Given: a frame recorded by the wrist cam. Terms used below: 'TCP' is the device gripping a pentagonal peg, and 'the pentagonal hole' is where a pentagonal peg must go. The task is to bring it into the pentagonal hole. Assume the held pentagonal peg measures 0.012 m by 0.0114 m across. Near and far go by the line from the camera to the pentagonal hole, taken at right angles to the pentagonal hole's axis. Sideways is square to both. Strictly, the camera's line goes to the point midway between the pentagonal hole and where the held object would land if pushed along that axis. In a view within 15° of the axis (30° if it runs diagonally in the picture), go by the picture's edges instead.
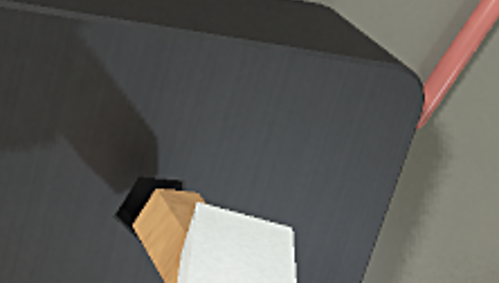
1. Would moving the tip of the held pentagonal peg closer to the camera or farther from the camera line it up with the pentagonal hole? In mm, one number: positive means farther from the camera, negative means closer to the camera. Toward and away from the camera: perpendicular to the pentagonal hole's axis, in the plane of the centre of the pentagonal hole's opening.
3
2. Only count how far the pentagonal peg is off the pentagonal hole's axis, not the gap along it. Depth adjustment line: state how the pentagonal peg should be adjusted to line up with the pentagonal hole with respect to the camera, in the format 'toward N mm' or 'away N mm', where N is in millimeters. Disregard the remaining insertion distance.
away 3 mm
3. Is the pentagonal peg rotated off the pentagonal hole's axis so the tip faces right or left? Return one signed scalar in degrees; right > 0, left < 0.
0
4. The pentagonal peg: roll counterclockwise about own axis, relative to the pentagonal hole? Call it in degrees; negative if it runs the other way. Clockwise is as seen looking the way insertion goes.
-1
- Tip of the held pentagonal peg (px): x=169, y=218
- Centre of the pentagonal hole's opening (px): x=154, y=208
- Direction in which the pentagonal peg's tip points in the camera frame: [-0.38, -0.40, 0.84]
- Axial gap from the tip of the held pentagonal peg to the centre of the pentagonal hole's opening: 9 mm
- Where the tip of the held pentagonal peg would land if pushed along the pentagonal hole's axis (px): x=153, y=192
